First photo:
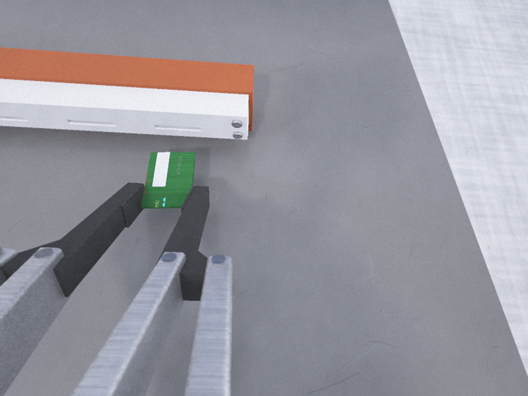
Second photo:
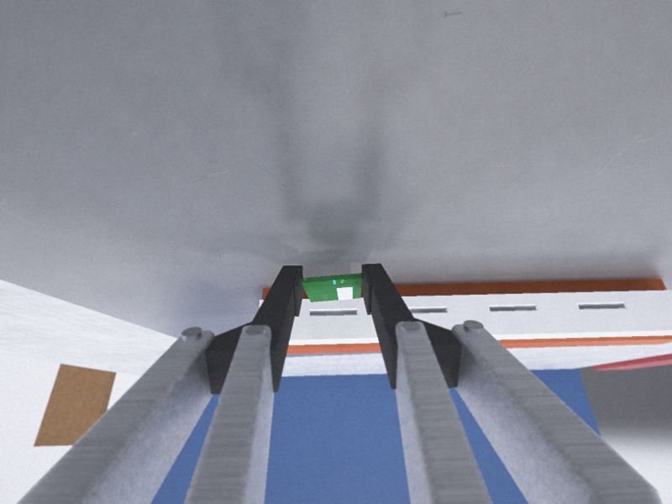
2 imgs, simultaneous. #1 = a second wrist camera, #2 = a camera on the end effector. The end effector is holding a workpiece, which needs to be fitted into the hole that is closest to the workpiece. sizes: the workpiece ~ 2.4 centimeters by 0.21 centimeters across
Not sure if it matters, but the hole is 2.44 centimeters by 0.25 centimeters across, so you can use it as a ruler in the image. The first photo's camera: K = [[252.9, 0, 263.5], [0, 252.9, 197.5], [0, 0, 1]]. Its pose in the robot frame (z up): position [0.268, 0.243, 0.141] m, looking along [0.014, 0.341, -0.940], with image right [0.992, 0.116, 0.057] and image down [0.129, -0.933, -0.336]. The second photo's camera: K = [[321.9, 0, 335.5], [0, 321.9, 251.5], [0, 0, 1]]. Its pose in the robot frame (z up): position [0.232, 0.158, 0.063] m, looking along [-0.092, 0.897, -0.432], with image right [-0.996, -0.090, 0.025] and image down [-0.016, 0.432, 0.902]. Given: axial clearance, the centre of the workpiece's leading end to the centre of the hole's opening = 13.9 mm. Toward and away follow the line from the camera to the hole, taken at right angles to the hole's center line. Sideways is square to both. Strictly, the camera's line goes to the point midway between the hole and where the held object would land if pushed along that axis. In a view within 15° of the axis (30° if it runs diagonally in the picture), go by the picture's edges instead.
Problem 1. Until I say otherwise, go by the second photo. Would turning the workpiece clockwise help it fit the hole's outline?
Yes.
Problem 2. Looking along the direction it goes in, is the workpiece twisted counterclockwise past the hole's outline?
Yes.
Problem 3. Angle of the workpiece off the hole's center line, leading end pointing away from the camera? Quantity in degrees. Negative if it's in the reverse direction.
3
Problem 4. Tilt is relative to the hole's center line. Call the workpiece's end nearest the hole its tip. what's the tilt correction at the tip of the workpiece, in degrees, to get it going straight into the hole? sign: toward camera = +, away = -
+3°
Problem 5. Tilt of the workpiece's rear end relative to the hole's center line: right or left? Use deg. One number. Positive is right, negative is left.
-3
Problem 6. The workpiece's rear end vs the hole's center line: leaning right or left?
Left
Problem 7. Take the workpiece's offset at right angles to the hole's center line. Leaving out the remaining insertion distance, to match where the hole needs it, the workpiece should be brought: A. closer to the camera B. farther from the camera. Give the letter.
A
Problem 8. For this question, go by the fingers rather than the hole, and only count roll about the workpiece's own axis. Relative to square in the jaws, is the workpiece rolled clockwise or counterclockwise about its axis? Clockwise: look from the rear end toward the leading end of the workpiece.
Counterclockwise
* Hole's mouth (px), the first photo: (177, 128)
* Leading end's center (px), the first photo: (173, 153)
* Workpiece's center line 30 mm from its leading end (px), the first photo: (166, 204)
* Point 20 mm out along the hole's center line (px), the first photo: (172, 160)
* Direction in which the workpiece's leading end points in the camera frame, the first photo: [-0.02, -0.92, 0.38]
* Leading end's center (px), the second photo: (335, 298)
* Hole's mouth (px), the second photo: (333, 312)
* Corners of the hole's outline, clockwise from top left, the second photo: (309, 310), (356, 309), (356, 314), (309, 315)
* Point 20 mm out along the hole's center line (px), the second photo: (333, 301)
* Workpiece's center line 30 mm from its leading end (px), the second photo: (331, 279)
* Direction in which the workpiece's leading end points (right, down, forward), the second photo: [0.05, 0.38, 0.92]
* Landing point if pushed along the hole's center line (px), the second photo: (335, 306)
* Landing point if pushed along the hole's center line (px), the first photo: (177, 131)
